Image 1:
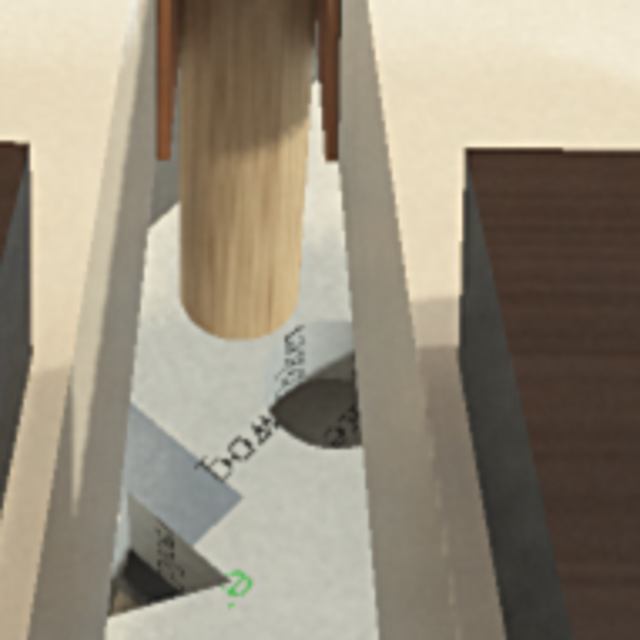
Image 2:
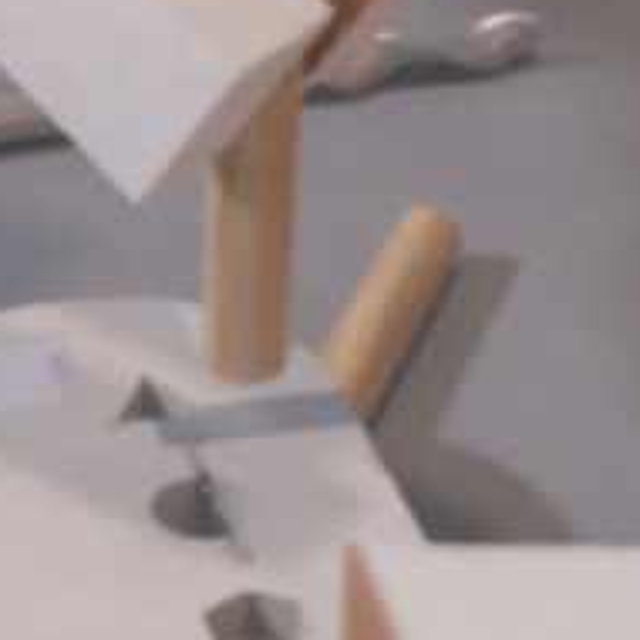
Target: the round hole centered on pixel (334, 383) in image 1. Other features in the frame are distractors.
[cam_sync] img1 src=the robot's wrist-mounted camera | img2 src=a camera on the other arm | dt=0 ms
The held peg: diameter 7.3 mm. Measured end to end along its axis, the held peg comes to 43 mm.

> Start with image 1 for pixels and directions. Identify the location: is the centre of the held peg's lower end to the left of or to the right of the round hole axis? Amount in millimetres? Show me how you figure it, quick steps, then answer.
Leading end at (238, 288), round hole at (334, 383)
Gap along the axis ≈ 11.5 mm
Pushed straight in, it lands at (238, 389)
Its miss has a component of 96.5 px to the left
Scale that way ≈ 15.63 px/mm
Offset = 96.5 / 15.63 = 6.2 mm
Answer: Left, 6.2 mm

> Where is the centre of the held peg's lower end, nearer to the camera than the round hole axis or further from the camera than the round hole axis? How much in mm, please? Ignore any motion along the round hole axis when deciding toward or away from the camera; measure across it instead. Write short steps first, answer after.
Image 1: leading end at (238, 288), round hole at (334, 383)
Image 2: leading end at (244, 360), round hole at (205, 507)
Let g be the gap along the axis, d the offset away from image 1's camera, and s the offset to the right in image 1
s ≈ -6.2 mm
In image 1 it looks 5.2 mm out along the axis: 0.52 g + 0.85 d + 0.03 s = 5.2
In image 2 it looks 12.7 mm out along the axis: 0.82 g - 0.31 d - 0.47 s = 12.7
Solving: g = 11.6 mm, d = -0.8 mm
Answer: Nearer, 0.8 mm
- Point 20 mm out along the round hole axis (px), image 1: (345, 200)
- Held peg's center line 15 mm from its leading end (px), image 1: (243, 139)
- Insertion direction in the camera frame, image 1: [0.00, 0.70, 0.71]
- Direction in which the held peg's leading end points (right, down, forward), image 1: [-0.02, 0.70, 0.71]
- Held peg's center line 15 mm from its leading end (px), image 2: (251, 205)
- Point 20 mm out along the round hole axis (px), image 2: (214, 307)
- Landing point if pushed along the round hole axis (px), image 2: (238, 473)

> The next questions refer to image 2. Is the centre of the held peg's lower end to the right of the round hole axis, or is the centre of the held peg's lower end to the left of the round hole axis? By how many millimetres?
Right, 2.7 mm

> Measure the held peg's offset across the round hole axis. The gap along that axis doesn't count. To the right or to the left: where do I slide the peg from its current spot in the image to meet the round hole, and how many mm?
To the left, 2.7 mm
